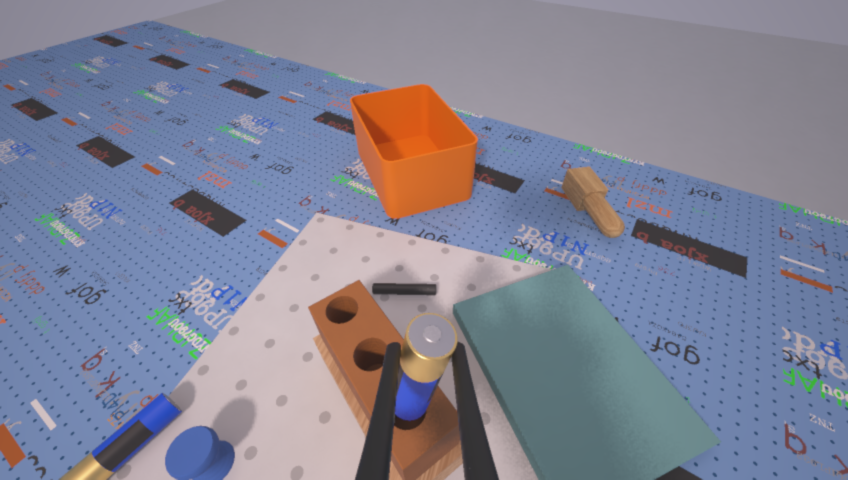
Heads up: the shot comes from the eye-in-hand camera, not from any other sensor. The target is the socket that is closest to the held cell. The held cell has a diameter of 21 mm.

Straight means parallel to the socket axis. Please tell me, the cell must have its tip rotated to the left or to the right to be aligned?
To the right.

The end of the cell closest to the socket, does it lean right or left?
It leans left.

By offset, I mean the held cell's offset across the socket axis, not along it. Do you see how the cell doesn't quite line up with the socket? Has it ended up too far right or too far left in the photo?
It's ended up too far right.
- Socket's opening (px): (406, 408)
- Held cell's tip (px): (408, 399)
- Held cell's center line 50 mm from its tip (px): (423, 357)
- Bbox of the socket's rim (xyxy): [387, 388, 426, 430]
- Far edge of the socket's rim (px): (404, 388)
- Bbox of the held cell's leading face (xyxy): [389, 380, 428, 420]
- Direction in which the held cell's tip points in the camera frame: [-0.16, 0.68, 0.71]
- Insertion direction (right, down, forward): [0.01, 0.69, 0.73]
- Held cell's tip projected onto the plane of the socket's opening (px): (409, 406)
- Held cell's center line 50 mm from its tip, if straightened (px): (404, 357)
